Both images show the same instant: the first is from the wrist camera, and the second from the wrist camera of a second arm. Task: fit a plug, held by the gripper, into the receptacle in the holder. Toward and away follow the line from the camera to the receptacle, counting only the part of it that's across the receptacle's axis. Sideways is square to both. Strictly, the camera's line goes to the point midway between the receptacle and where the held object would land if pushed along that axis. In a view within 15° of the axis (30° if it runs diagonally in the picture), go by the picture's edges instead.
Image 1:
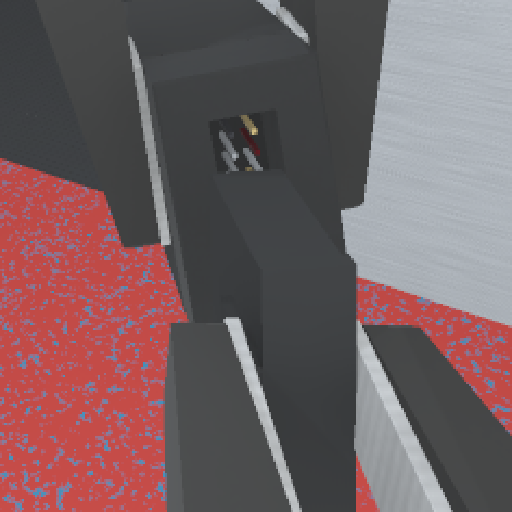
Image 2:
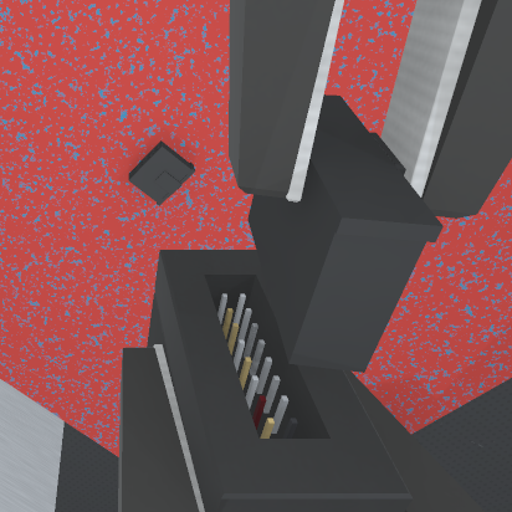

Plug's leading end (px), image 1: (246, 273)
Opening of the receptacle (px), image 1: (257, 211)
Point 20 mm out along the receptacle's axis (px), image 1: (308, 298)
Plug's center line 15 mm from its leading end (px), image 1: (283, 351)
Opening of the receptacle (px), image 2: (257, 343)
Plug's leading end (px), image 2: (295, 284)
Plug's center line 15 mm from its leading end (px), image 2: (323, 199)
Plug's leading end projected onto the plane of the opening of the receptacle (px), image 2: (281, 329)
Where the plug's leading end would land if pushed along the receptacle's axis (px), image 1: (227, 235)

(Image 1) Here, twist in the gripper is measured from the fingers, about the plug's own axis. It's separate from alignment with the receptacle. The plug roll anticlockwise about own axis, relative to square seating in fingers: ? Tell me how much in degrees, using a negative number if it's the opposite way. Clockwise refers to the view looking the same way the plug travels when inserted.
4

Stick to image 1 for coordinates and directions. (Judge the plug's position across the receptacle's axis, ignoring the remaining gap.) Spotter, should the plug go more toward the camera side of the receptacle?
Yes

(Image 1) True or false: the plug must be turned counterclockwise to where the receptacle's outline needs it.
True

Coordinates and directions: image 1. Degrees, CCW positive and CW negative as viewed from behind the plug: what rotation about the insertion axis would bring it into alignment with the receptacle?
8°
